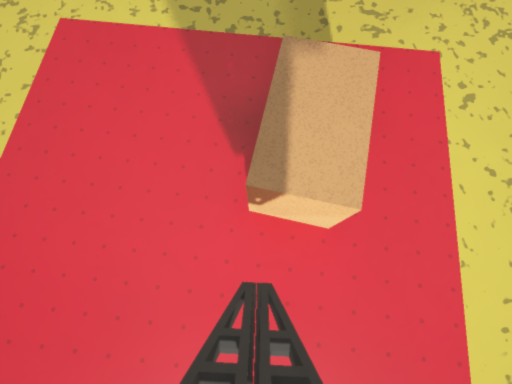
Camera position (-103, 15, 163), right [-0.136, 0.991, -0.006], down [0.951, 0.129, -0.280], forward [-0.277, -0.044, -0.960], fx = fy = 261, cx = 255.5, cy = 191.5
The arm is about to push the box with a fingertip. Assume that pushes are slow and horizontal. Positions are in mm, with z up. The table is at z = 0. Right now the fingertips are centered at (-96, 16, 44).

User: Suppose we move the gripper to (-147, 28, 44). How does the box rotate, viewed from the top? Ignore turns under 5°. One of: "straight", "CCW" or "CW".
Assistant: straight

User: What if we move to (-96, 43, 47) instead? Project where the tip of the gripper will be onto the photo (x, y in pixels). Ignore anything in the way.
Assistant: (321, 296)

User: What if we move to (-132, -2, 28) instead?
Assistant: (233, 208)
